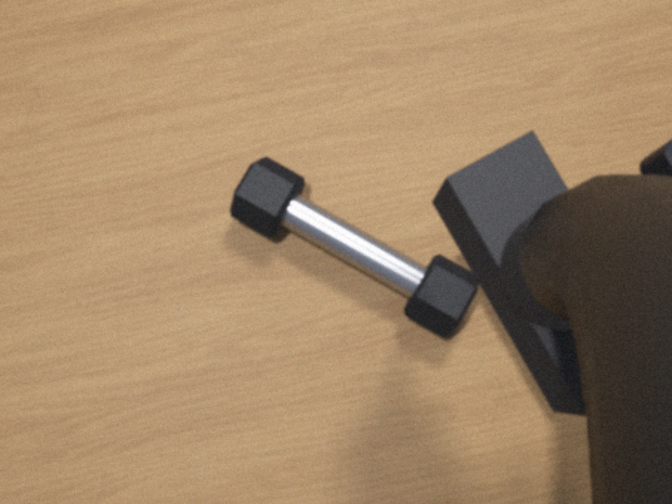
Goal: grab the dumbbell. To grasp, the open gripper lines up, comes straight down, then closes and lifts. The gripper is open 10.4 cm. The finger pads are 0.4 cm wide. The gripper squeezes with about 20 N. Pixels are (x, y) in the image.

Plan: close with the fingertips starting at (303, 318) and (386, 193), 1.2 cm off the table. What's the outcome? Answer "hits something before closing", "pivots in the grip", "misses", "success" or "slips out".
success
